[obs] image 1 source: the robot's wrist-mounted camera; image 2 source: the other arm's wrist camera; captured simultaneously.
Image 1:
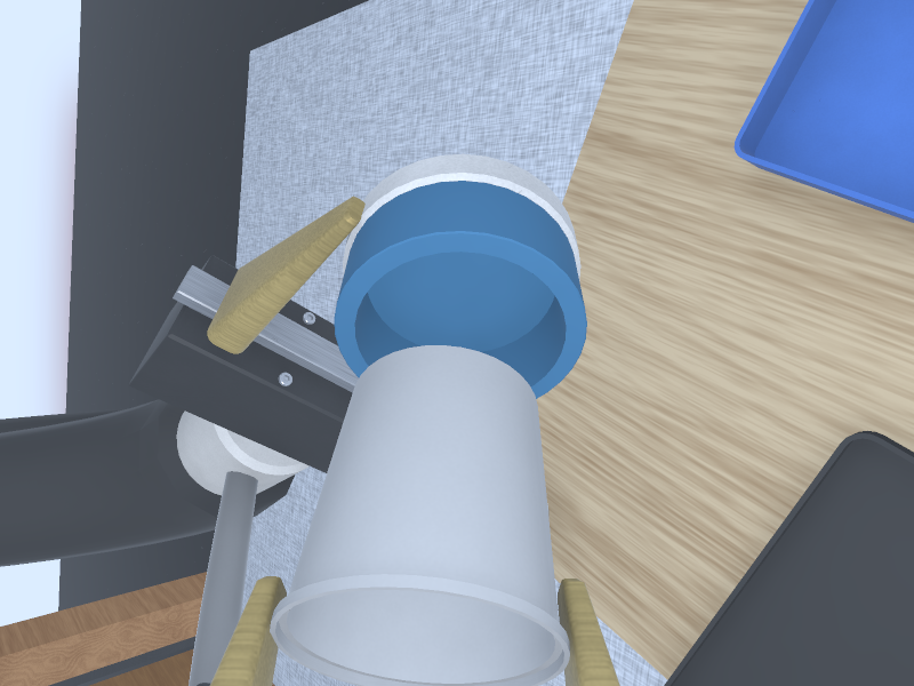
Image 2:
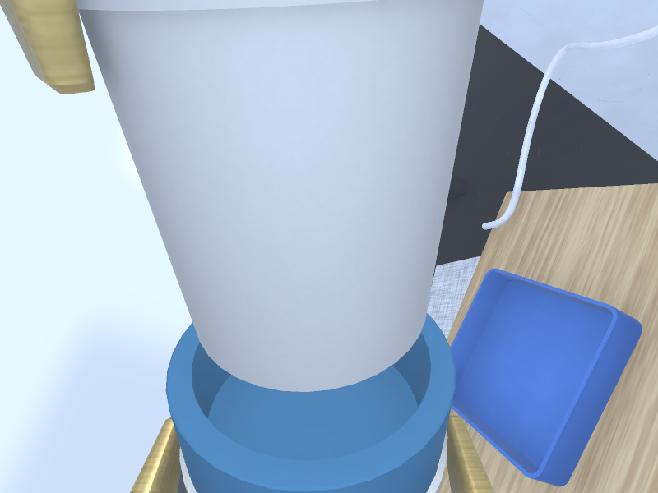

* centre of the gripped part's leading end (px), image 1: (444, 411)
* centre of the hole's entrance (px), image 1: (460, 338)
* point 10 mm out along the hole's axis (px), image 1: (459, 365)
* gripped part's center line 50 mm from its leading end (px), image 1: (423, 614)
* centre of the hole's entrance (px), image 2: (311, 350)
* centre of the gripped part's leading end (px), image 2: (311, 297)
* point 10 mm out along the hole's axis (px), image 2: (310, 318)
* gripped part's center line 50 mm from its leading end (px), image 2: (289, 26)
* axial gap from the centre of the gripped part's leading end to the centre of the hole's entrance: 21.1 mm
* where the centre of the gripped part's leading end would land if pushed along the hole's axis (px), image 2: (313, 369)
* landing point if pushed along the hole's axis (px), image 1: (447, 351)

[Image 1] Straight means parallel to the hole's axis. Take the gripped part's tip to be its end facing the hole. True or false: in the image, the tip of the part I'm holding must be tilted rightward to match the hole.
False

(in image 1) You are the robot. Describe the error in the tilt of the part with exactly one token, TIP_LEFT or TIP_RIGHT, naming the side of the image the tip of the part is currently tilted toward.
TIP_RIGHT

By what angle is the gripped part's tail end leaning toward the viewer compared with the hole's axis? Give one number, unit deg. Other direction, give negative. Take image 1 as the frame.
-1

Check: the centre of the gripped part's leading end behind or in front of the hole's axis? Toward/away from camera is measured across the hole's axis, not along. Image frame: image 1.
behind

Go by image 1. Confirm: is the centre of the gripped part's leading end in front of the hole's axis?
no

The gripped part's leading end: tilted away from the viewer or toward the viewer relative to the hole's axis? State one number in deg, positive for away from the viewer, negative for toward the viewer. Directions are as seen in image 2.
2

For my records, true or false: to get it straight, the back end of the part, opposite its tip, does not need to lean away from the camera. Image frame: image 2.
False
